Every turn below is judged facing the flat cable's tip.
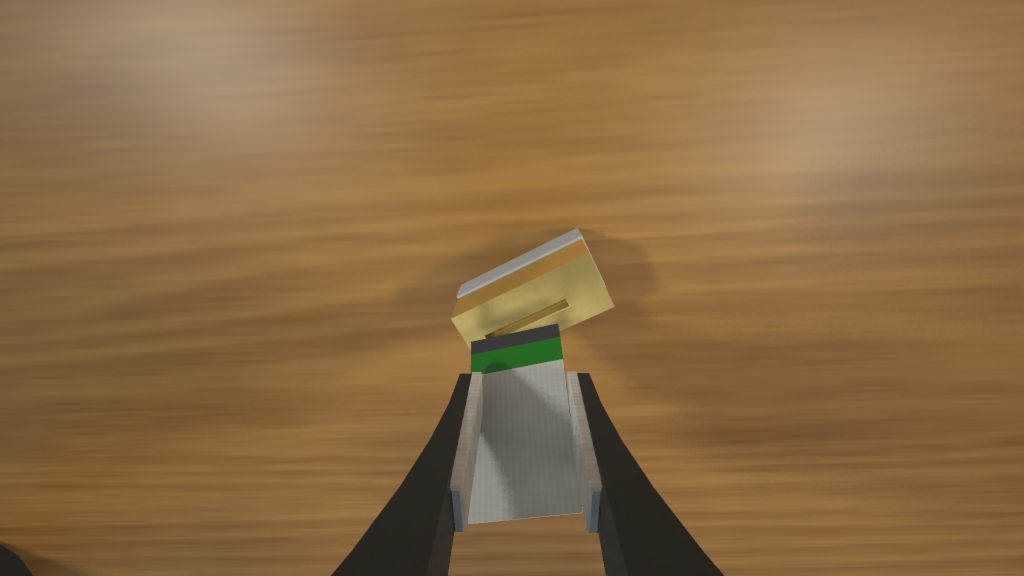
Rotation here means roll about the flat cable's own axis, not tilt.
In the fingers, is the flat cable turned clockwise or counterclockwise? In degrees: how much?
Clockwise, 17°
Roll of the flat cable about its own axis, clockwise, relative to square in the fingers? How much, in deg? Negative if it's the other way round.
17
